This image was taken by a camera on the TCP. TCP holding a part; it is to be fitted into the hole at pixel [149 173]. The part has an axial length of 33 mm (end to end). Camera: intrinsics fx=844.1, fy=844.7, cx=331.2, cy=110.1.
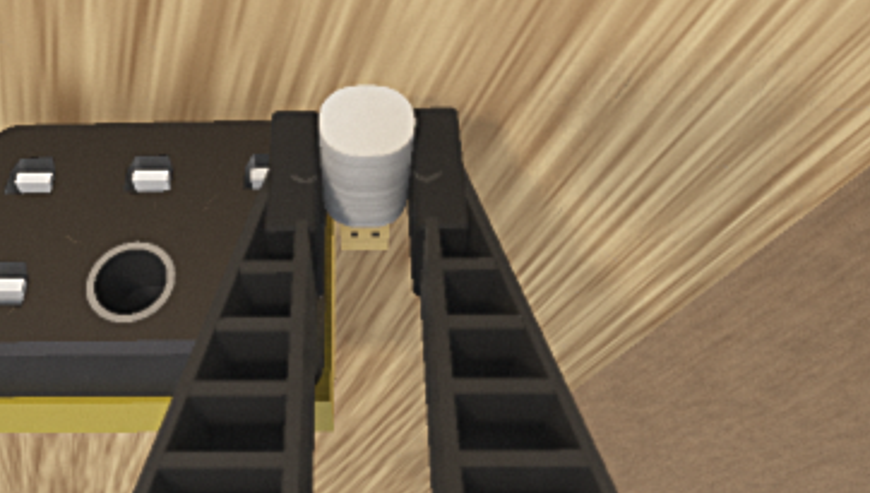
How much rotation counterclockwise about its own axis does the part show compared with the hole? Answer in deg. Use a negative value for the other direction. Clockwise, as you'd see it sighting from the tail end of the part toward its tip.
0.0
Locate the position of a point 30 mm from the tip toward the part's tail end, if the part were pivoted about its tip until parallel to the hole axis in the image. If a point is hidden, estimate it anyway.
[361, 125]
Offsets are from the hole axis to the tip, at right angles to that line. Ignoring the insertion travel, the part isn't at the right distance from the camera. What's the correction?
Move it farther from the camera.
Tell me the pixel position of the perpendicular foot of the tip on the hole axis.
[149, 172]
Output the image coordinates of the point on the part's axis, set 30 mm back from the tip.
[366, 132]
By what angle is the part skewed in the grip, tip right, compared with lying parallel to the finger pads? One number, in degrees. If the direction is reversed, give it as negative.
-1.4
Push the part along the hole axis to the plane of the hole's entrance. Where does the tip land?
[364, 232]
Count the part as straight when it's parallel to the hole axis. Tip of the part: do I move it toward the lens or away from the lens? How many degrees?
Toward the lens, 2.5°
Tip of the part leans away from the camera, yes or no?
Yes
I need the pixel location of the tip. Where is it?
[364, 231]
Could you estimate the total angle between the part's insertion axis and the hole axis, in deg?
2.7°
